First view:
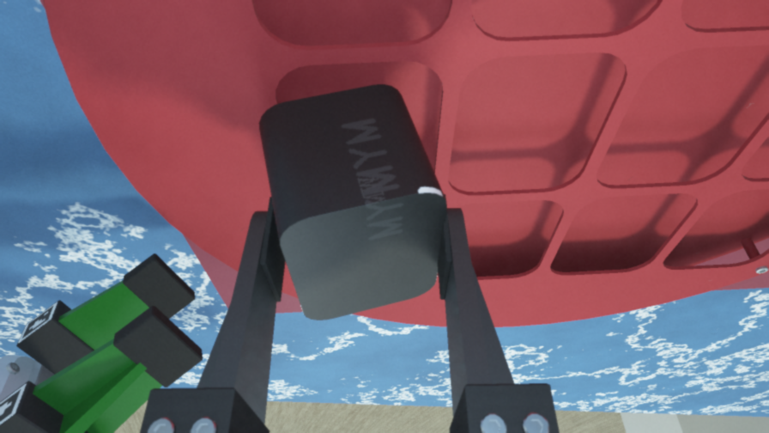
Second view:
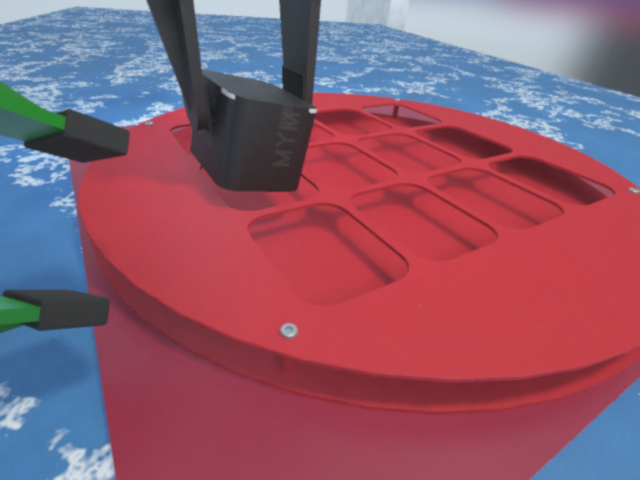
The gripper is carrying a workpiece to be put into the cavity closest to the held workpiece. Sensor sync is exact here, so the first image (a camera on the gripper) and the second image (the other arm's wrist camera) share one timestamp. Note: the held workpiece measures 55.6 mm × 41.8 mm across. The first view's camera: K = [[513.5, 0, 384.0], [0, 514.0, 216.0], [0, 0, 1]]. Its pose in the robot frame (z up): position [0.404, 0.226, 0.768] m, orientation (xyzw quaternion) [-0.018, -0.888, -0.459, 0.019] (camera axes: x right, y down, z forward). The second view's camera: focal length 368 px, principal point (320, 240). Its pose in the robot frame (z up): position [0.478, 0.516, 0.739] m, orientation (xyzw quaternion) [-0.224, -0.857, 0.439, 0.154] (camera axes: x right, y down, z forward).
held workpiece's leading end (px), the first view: (338, 160)
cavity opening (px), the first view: (363, 142)
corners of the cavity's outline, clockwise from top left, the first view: (268, 67), (446, 59), (432, 197), (301, 204)
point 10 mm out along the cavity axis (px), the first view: (363, 166)
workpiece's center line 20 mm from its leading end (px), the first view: (352, 210)
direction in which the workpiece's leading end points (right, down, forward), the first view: [-0.26, -0.79, 0.56]
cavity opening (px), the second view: (257, 177)
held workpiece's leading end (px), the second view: (242, 168)
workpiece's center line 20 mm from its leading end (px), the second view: (249, 129)
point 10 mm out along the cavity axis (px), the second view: (256, 160)
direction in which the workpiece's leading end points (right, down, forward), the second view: [-0.25, 0.85, 0.46]
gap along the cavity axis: 7.0 mm
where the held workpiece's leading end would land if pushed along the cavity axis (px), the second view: (243, 180)
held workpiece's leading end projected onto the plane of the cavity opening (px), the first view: (338, 144)

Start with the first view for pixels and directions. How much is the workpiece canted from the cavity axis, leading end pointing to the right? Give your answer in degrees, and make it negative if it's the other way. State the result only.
-12.2

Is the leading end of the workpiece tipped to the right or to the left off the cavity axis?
left

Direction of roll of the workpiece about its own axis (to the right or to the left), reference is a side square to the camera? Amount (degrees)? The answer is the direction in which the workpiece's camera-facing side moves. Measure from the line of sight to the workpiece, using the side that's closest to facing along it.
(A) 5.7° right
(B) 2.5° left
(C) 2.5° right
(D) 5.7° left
A

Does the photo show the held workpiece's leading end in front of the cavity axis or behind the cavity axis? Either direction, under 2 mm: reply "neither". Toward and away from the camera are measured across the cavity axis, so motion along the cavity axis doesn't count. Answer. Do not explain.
neither

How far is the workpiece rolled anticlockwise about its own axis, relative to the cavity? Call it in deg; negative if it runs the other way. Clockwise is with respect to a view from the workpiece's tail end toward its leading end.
0.0

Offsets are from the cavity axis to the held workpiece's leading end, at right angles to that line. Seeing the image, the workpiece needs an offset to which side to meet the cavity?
The right

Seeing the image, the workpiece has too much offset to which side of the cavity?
The left

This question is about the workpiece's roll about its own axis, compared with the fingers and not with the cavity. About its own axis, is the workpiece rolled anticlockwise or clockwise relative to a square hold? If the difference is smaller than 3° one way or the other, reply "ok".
ok

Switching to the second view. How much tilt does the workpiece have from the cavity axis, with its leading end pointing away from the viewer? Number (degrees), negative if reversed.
-4.3
